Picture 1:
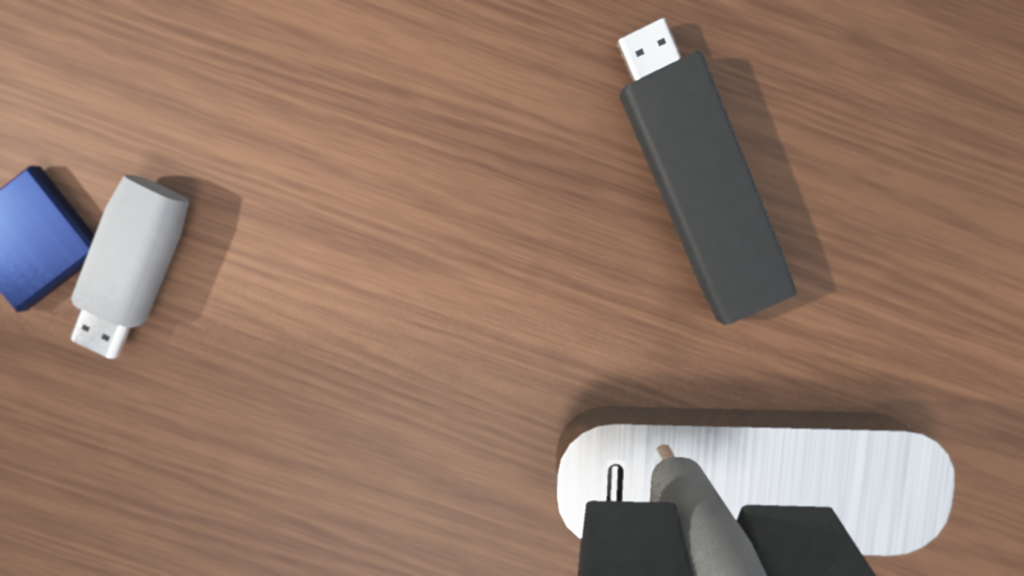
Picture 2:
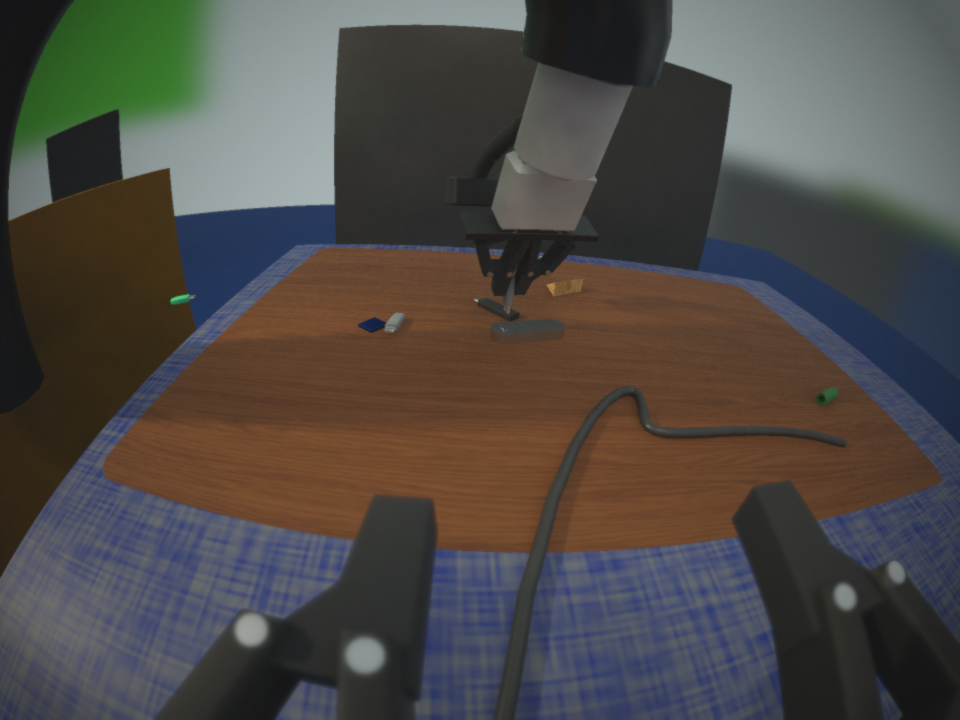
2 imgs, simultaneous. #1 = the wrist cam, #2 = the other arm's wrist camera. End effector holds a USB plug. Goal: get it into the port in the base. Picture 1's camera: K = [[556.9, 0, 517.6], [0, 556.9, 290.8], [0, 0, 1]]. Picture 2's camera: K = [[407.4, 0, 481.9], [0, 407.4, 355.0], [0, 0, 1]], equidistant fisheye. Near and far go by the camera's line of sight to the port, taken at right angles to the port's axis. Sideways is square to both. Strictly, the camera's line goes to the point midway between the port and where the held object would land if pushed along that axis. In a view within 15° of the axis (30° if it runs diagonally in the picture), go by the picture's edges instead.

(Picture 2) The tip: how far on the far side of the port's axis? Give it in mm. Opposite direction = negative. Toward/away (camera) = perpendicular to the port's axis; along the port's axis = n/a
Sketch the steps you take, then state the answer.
Picture 2: tip at (506, 311), port at (503, 328)
Picture 1: tip at (662, 471), port at (614, 487)
Let g be the gap along the axis, d the offset away from picture 2's camera, and s the offset to the right in picture 2
s ≈ 1.0 mm
In picture 2 it looks 14.0 mm out along the axis: 0.9 g + 0.44 d = 14.0
In picture 1 it looks -0.4 mm out along the axis: 0.48 g - 0.65 d + 0.59 s = -0.4
Solving: g = 10.9 mm, d = 9.6 mm
Answer: 9.6

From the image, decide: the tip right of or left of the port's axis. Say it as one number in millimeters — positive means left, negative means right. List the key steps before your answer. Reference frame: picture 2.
Tip at (506, 311), port at (503, 328)
Gap along the axis ≈ 10.8 mm
Pushed straight in, it lands at (505, 323)
Its miss has a component of 1.2 px right
Scale that way ≈ 1.23 px/mm
Offset = 1.2 / 1.23 = 1.0 mm
Answer: -1.0
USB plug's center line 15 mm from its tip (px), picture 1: (692, 530)
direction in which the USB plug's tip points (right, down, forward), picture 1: [0.02, -0.15, 0.99]
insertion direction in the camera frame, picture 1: [0.02, -0.15, 0.99]
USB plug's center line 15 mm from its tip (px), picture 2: (508, 294)
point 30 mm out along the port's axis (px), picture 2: (507, 293)
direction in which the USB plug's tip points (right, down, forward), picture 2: [-0.08, 0.86, 0.50]
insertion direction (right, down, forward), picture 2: [-0.08, 0.86, 0.50]
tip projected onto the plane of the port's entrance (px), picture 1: (646, 440)

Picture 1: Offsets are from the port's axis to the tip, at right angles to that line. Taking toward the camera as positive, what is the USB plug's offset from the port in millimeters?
5.9 mm

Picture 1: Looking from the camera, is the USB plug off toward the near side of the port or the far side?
Near side
